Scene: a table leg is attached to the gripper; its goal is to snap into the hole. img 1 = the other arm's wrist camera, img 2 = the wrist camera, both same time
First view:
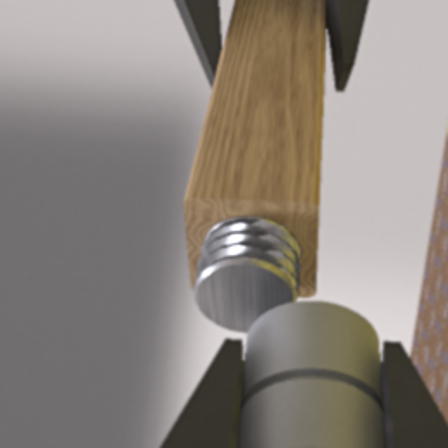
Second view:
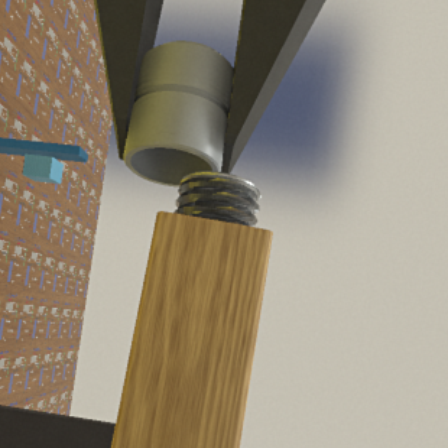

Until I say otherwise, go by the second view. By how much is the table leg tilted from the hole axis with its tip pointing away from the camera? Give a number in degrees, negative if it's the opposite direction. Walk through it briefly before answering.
If it were straight, the table leg would be seen about 66° from end-on
It's seen about 68° from end-on
Its tail end leans 68 - 66 = 2° farther from the camera, so its tip points closer to the camera
Answer: -2
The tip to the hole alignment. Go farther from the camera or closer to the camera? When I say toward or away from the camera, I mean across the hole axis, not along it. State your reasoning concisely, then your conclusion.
The second view: tip at (220, 187), hole at (171, 167)
The first view: tip at (245, 299), hole at (312, 343)
Let g be the gap along the axis, d the offset away from the second view's camera, and s the offset to the right in the second view
s ≈ 10.0 mm
In the second view it looks 2.2 mm out along the axis: 0.91 g + 0.42 d - 0.02 s = 2.2
In the first view it looks 6.0 mm out along the axis: 0.79 g - 0.61 d - 0.01 s = 6.0
Solving: g = 4.5 mm, d = -4.1 mm
Answer: Farther
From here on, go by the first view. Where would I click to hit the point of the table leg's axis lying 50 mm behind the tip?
(271, 105)
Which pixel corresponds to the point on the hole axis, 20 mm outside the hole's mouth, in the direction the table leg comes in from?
(313, 242)
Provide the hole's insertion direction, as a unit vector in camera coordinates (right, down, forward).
[-0.02, 0.56, -0.83]
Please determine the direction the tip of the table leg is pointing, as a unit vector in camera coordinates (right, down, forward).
[-0.05, 0.52, -0.85]
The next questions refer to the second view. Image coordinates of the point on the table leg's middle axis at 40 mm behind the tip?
(183, 396)
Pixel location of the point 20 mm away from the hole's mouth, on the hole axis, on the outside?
(155, 262)
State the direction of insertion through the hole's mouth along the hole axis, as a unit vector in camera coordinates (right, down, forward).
[0.16, -0.93, 0.32]
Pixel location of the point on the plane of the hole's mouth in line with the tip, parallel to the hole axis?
(223, 165)
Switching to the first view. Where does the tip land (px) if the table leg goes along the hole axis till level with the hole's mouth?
(242, 324)
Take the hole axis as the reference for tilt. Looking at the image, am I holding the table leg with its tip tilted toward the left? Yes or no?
Yes
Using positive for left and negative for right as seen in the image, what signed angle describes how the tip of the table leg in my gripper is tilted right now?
2°
